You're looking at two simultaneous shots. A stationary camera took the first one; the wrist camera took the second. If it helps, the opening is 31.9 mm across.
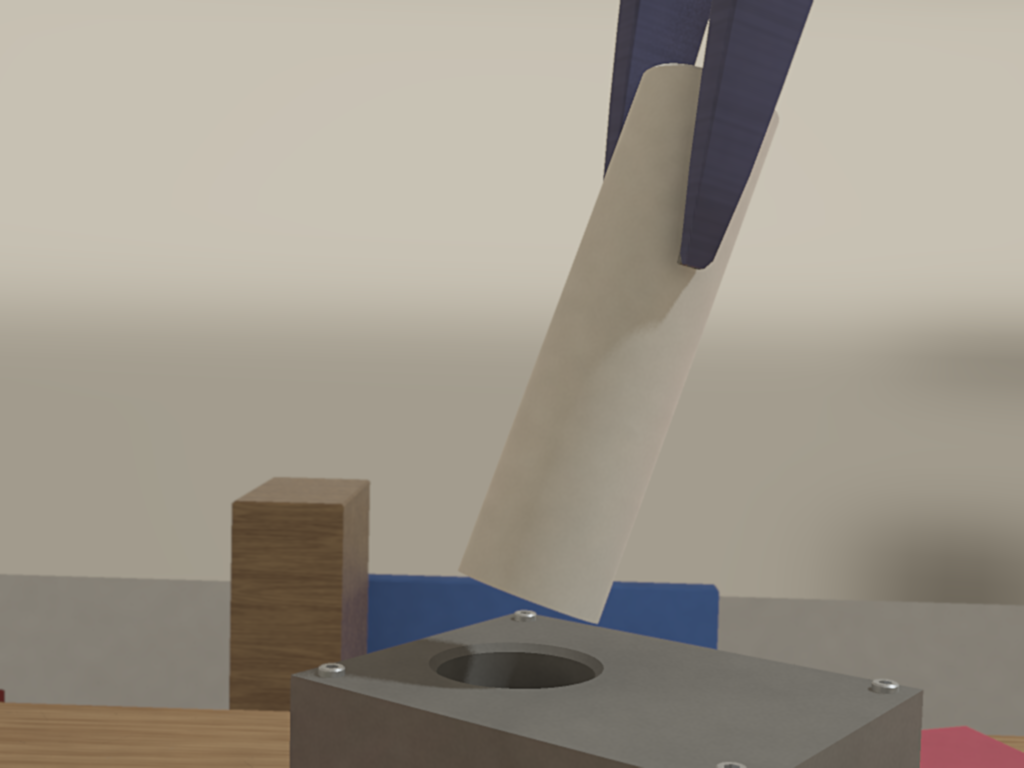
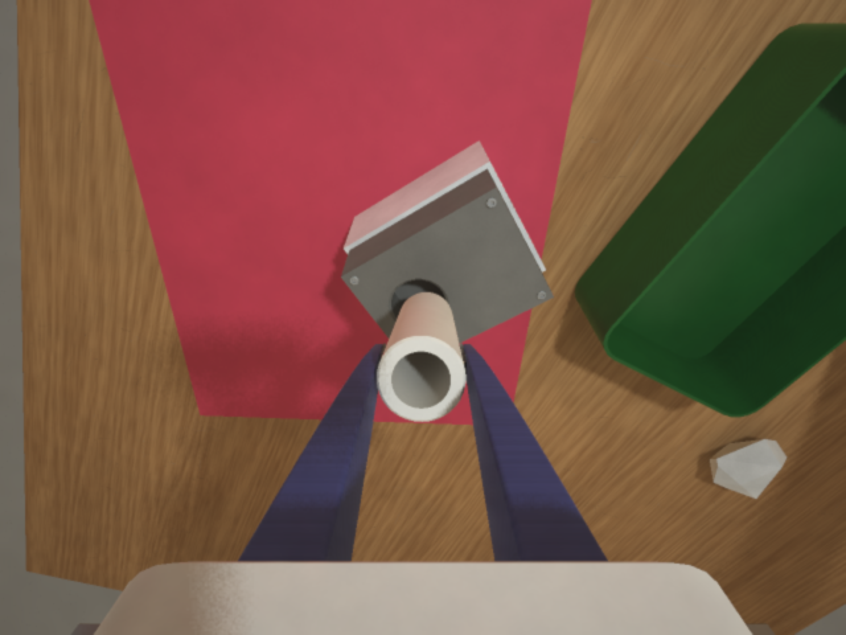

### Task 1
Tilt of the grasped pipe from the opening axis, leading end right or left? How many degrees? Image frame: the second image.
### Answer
1° right
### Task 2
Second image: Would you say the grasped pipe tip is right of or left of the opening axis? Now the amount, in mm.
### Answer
4.2 mm right
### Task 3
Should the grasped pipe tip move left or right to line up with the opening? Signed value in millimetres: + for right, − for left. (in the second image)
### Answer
-4.2
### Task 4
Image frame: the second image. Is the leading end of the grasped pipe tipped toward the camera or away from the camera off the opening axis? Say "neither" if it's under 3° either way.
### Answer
Away
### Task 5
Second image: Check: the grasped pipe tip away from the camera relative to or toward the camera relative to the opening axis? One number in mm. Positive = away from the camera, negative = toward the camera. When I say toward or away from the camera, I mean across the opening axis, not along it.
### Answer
-0.3
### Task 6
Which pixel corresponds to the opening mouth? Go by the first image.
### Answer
(516, 664)
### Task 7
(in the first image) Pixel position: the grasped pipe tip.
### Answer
(527, 596)
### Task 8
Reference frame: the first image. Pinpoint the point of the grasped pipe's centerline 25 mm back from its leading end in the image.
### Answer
(571, 477)
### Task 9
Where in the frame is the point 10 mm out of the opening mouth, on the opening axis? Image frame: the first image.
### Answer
(517, 615)
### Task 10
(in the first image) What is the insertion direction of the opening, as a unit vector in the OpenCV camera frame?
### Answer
[-0.03, 1.00, 0.06]
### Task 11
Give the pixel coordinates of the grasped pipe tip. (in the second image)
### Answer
(426, 318)
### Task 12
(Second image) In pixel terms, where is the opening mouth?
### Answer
(418, 305)
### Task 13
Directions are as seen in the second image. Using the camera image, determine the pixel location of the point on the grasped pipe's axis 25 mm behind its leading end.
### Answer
(425, 327)
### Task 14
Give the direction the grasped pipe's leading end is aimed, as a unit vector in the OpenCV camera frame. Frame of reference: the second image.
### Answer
[0.02, -0.18, 0.98]
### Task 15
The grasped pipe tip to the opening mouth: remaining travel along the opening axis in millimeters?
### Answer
14.6 mm
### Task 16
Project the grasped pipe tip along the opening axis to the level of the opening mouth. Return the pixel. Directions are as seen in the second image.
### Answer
(425, 305)
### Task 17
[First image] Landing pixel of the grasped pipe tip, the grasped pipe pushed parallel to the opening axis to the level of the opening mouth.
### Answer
(525, 669)
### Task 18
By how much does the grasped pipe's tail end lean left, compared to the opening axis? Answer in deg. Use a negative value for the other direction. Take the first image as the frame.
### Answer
-19
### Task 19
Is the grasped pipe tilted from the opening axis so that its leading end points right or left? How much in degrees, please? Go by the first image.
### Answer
19° left
